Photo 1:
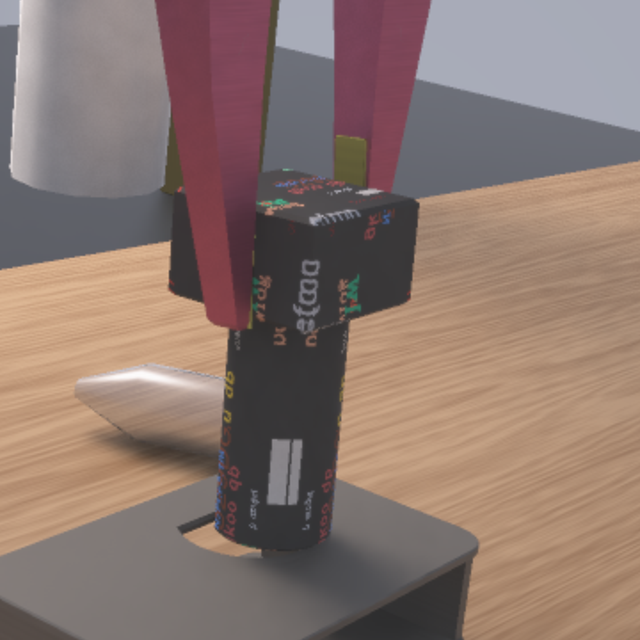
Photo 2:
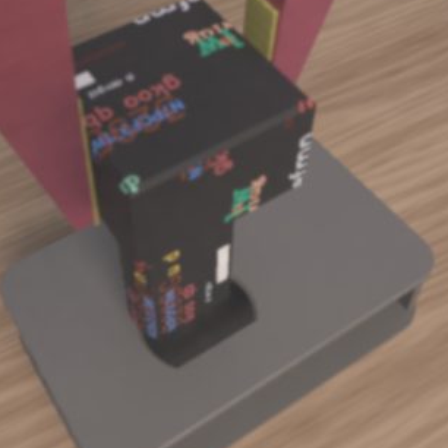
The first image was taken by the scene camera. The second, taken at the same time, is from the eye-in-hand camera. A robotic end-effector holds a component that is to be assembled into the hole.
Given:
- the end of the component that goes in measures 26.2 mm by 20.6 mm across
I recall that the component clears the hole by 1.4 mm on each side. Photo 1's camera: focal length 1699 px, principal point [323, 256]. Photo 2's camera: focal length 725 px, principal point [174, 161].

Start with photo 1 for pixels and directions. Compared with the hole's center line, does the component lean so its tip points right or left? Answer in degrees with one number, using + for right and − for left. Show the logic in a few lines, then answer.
Tip at [271, 527]
50 mm back along its center line: [289, 309]
If it were straight, that would be at [295, 310]
The difference has a component of 6.8 px left
At about 4.71 px/mm, that's 6.8 / 4.71 = 1.4 mm
Its back end leans asin(1.4 / 50) = 2° that way, so its tip points right
Final answer: 2
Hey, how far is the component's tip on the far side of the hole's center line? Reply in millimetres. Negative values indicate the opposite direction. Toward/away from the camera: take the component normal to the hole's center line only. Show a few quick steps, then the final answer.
Photo 1: tip at [271, 527], hole at [245, 527]
Photo 2: tip at [177, 296], hole at [196, 314]
Let g be the gap along the axis, d the offset away from photo 1's camera, and s the offset to the right in photo 1
s ≈ 5.8 mm
In photo 1 it looks 0.5 mm out along the axis: 0.91 g + 0.41 d = 0.5
In photo 2 it looks 4.6 mm out along the axis: 0.5 g - 0.8 d + 0.34 s = 4.6
Solving: g = 1.6 mm, d = -2.3 mm
Final answer: -2.3
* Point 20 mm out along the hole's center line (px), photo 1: [254, 442]
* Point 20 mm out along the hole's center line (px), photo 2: [194, 270]
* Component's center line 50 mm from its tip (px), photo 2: [172, 172]
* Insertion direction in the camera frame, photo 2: [0.05, 0.66, 0.75]
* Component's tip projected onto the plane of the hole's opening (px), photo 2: [178, 300]
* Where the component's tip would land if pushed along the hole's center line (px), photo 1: [270, 534]
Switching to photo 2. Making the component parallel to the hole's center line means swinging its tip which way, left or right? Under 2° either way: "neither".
neither
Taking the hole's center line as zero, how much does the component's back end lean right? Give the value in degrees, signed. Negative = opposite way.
1
